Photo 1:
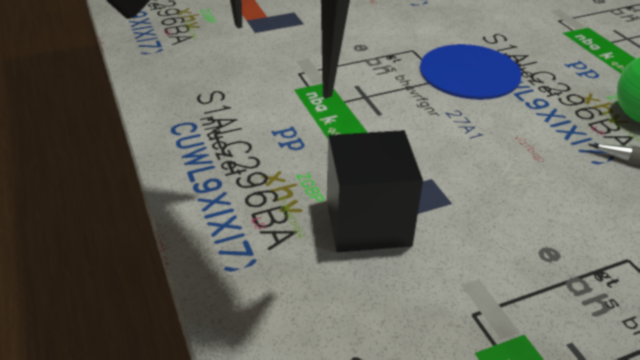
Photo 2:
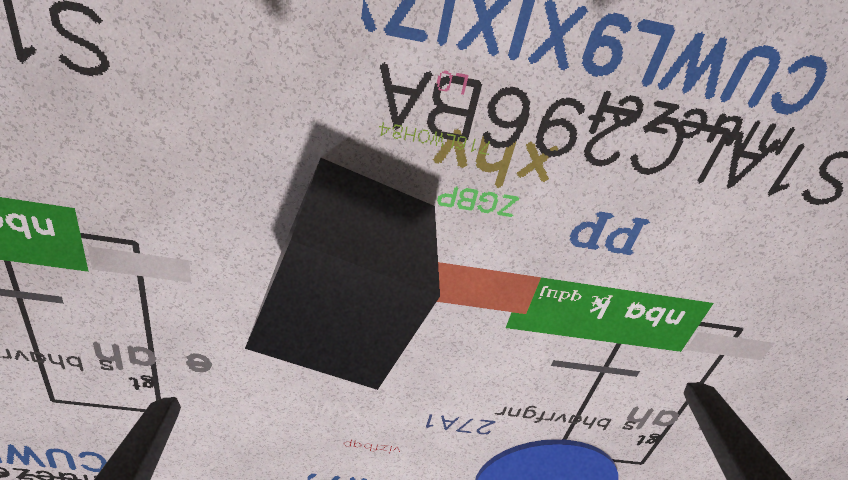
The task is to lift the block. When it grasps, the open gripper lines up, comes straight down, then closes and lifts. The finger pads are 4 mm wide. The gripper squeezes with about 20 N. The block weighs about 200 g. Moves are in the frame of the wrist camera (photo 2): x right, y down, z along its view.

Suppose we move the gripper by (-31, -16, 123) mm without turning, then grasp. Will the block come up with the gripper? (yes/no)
yes

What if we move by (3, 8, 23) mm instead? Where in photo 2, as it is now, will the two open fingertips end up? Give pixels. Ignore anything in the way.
(235, 407) and (647, 395)

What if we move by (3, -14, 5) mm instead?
(206, 327) and (689, 313)
